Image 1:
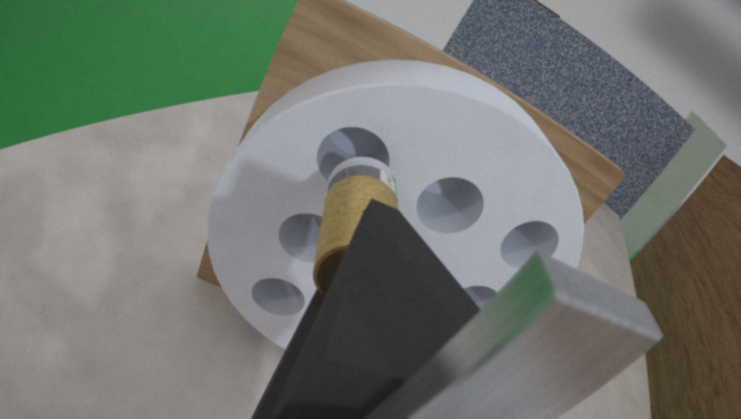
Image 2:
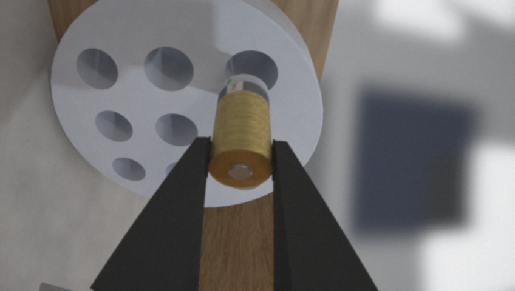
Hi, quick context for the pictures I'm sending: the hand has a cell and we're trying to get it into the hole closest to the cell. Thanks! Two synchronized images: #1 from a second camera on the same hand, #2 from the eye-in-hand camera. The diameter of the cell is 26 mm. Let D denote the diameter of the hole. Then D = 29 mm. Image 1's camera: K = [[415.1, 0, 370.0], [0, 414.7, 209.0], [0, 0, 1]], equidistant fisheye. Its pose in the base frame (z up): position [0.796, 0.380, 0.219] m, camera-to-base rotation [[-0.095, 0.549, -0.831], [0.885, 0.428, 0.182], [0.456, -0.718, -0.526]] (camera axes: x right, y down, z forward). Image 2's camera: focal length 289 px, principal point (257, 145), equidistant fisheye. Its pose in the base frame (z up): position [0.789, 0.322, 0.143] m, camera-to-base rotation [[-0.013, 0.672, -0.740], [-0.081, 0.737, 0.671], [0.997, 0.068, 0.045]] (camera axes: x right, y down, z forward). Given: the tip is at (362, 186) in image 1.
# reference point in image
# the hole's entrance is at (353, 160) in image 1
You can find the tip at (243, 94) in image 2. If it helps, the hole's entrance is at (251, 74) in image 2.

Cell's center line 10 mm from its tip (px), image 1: (361, 201)
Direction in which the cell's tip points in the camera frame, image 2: [-0.01, -0.74, 0.68]
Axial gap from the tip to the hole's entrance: 11 mm
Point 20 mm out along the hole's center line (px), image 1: (348, 187)
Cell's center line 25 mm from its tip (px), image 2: (242, 127)
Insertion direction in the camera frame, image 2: [0.02, -0.71, 0.70]
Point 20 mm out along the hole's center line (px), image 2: (249, 95)

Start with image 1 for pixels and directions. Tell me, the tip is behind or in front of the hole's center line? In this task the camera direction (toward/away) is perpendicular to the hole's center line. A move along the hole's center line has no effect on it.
Behind
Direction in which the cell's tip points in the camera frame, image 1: [0.01, -0.57, 0.82]
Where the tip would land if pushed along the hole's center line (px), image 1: (363, 172)
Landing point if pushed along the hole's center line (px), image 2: (244, 83)
